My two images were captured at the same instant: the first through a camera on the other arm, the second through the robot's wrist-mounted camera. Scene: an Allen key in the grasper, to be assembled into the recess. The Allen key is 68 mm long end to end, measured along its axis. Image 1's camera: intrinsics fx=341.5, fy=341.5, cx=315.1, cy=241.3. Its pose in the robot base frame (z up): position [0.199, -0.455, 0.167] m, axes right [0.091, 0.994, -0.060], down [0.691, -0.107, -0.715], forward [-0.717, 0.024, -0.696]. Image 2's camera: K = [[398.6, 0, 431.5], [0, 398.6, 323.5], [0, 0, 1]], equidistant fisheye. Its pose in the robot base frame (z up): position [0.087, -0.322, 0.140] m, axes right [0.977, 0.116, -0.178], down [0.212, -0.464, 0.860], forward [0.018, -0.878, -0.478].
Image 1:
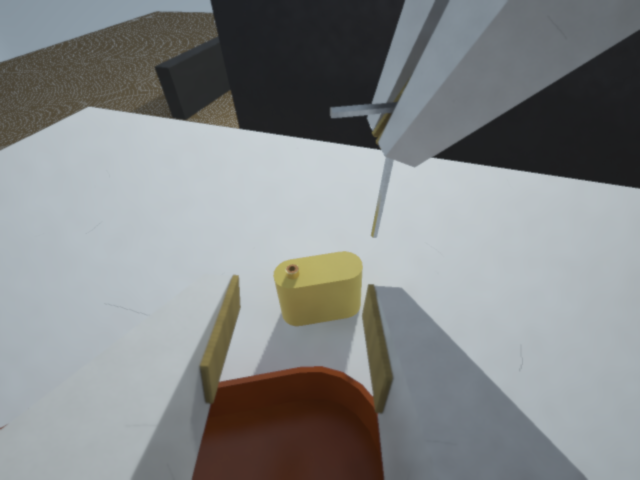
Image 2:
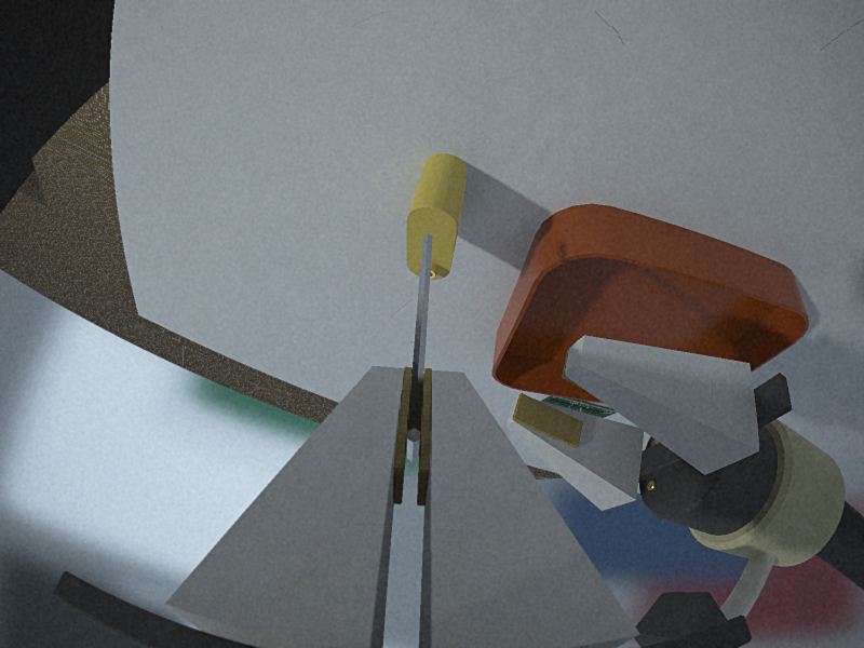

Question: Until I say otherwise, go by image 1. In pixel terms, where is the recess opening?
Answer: (292, 268)
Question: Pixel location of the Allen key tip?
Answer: (374, 235)
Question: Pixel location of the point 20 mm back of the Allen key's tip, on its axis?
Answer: (380, 206)
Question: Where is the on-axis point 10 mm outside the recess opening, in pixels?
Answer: (289, 254)
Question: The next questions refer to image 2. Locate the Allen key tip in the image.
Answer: (427, 237)
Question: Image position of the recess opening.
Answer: (428, 274)
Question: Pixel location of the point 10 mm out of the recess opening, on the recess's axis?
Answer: (424, 292)
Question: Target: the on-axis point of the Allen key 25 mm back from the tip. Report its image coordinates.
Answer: (423, 299)
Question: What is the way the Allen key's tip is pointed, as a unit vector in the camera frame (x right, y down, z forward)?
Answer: [0.05, -0.86, 0.51]
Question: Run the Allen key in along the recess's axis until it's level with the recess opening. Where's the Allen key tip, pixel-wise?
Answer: (435, 207)
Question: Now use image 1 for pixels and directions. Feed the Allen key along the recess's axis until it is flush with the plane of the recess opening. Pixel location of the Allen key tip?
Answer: (372, 256)
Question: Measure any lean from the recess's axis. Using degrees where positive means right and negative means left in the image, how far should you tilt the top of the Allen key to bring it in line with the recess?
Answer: -3°
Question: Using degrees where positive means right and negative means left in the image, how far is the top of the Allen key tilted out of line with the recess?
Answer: 3°
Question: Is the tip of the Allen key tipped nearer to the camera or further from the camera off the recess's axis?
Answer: Further
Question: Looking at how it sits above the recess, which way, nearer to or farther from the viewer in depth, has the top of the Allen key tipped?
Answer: Toward the viewer
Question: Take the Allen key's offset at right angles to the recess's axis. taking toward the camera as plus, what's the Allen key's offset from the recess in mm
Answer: -6 mm
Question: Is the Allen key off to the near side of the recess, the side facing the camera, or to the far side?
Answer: far
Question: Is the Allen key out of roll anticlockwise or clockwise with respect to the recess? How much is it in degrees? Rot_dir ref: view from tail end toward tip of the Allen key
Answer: Unclear from this view: probably between 19° clockwise and 13° anticlockwise. A closer look or another angle would help.
